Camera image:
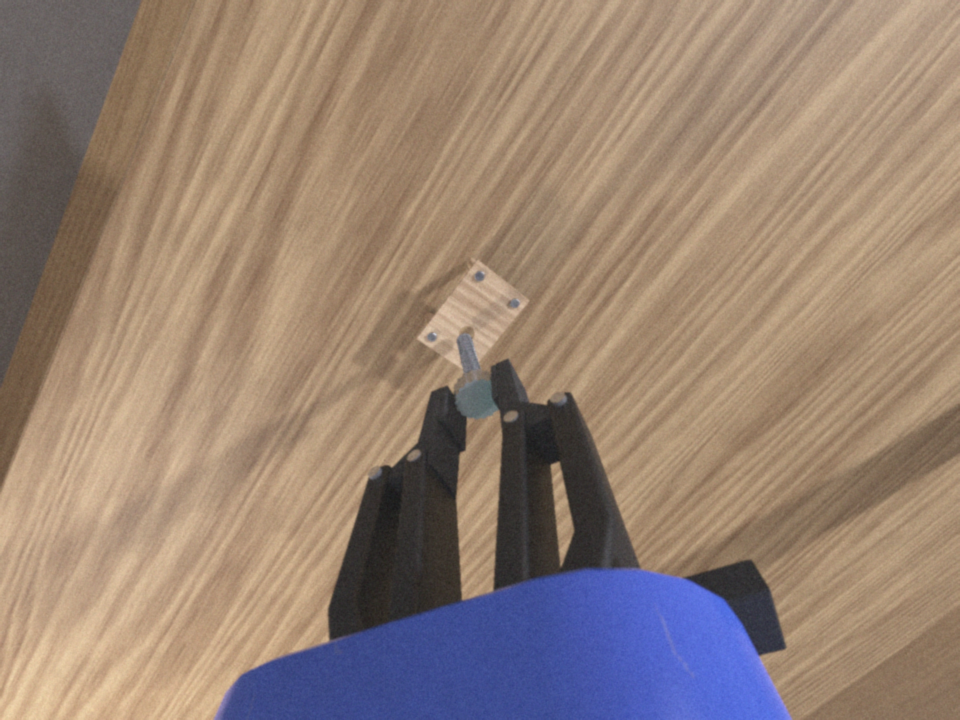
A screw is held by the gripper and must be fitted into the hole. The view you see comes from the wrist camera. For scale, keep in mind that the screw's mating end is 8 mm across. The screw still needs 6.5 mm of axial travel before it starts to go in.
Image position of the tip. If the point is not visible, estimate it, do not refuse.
(464, 340)
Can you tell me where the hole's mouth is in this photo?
(466, 333)
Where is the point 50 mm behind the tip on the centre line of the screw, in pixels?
(478, 397)
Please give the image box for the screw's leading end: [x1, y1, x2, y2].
[456, 333, 471, 347]
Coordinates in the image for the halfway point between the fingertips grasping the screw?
(478, 391)
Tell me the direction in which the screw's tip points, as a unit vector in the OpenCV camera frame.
[-0.14, -0.49, 0.86]
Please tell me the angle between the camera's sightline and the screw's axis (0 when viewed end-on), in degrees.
27.7°
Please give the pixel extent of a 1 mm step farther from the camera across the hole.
1.8
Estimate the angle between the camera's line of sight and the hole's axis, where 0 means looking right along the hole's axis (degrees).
22.0°
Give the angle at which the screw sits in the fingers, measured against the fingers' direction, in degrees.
8.3°
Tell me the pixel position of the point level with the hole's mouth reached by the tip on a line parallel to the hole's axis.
(462, 335)
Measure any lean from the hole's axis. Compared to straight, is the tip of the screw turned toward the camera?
Yes
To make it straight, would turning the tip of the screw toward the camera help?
No
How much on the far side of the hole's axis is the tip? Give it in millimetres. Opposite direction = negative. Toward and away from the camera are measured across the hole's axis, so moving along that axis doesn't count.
+0.4
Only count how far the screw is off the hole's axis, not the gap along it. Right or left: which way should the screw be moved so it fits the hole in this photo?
right
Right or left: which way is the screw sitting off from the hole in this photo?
left
